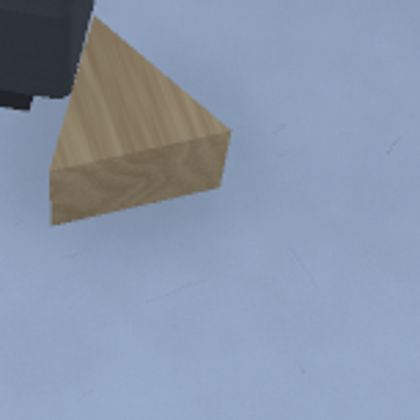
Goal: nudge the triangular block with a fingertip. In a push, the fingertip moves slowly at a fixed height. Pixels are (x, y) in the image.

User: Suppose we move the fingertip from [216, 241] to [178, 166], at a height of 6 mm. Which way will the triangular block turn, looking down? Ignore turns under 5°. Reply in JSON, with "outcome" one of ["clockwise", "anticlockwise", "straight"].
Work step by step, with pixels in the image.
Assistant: In the image, it goes mostly up.
The center of mass is at [122, 133]. Projected to the push's height, it's at [121, 151].
The push's line passes right of the center of mass.
Pushing up, right of the center of mass, turns it counterclockwise.
Answer: {"outcome": "anticlockwise"}
